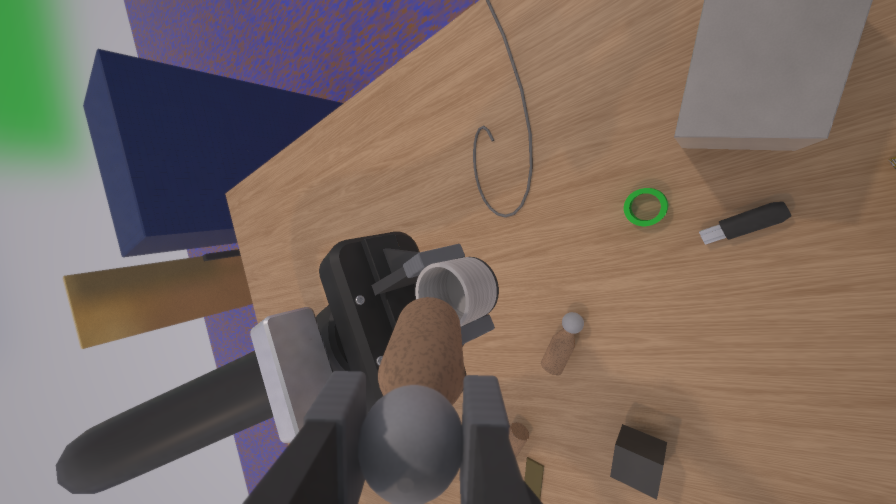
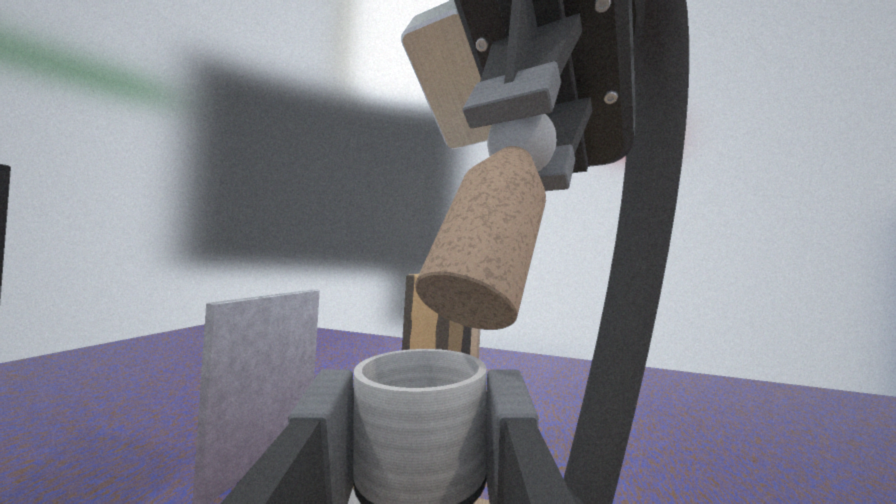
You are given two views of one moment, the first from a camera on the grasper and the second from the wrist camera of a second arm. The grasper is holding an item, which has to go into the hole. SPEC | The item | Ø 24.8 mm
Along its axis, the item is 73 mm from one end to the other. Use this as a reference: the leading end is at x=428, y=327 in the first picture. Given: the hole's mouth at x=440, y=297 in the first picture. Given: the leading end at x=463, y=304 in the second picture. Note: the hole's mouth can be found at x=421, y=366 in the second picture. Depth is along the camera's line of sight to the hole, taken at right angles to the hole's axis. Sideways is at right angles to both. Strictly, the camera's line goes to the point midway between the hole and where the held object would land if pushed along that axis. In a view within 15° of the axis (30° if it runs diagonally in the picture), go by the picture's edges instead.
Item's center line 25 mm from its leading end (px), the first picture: x=424, y=357
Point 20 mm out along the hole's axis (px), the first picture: x=407, y=307
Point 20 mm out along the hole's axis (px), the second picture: x=421, y=278
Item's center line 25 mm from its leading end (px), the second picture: x=491, y=225
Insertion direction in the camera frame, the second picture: [0.00, 1.00, -0.02]
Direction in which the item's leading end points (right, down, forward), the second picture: [-0.33, 0.78, -0.54]
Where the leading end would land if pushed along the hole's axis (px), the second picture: x=463, y=365
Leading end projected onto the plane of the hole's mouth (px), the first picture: x=450, y=318

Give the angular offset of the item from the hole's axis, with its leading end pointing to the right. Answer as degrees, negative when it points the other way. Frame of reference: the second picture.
-20

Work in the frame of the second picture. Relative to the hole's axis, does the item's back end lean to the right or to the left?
Right

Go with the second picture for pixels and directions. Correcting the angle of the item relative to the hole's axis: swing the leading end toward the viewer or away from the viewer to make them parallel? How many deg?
33° away

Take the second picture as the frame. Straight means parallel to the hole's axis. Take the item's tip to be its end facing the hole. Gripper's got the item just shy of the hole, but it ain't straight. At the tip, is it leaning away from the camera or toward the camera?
Toward
